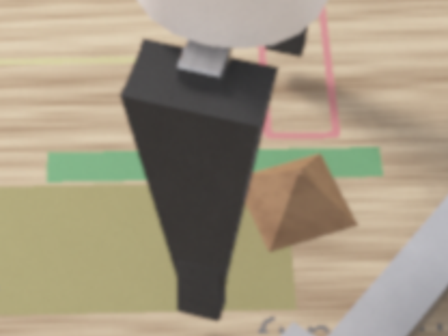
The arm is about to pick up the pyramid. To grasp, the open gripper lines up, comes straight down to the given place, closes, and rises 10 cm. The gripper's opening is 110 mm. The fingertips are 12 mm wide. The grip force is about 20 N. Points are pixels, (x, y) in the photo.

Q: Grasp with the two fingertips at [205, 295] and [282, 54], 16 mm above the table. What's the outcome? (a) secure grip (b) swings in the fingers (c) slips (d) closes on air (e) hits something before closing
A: d
